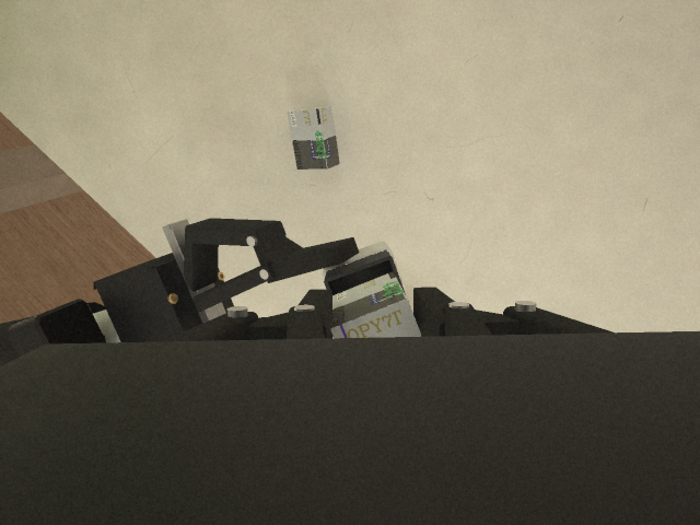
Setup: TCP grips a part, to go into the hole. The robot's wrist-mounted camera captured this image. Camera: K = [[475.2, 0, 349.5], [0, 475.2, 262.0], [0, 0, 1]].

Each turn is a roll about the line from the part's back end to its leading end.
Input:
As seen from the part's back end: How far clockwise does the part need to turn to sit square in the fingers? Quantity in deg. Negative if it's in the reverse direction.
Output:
+21.2
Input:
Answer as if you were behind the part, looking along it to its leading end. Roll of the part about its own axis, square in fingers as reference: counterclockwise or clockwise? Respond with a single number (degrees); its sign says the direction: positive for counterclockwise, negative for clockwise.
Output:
+21.2
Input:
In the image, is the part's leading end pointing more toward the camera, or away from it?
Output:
away
